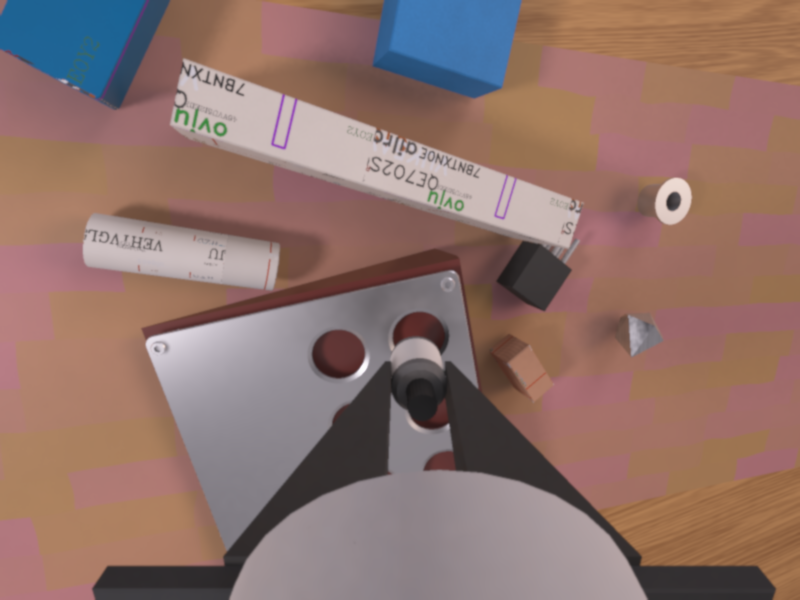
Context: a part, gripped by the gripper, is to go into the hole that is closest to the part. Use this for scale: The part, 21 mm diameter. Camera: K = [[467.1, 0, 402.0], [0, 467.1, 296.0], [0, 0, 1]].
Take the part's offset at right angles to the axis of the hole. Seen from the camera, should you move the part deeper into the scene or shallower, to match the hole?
Shallower

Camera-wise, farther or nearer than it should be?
Farther
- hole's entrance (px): (419, 337)
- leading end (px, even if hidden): (414, 357)
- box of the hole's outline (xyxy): [392, 312, 445, 362]
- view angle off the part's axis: 26°
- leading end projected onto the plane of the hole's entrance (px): (412, 347)
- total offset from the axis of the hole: 5.6 mm
